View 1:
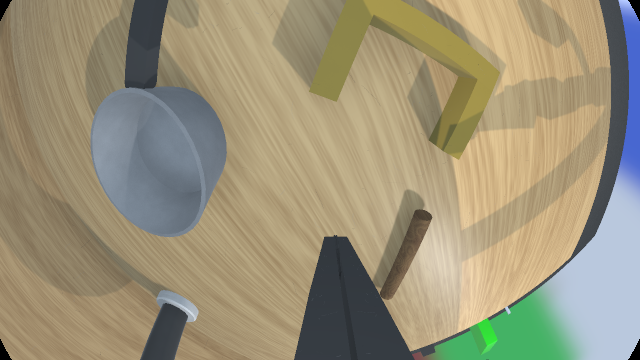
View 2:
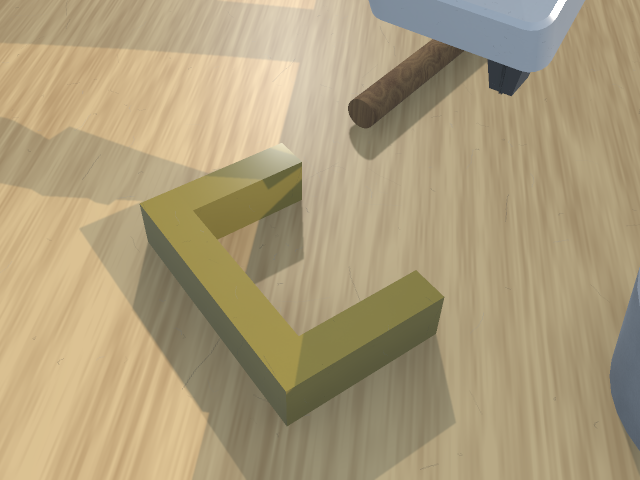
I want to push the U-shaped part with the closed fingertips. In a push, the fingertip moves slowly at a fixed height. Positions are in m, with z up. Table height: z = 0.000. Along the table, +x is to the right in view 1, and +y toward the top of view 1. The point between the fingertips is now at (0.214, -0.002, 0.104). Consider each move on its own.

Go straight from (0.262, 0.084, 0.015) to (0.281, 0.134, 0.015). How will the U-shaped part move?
It slides, and turns clockwise by about 15° (seen from above).

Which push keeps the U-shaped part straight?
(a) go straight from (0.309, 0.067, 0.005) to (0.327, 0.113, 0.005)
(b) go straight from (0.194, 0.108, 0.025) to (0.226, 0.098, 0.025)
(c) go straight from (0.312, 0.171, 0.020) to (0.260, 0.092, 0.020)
(b)

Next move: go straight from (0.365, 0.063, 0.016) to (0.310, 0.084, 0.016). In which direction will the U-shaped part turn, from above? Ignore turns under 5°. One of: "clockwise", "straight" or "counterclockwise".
straight
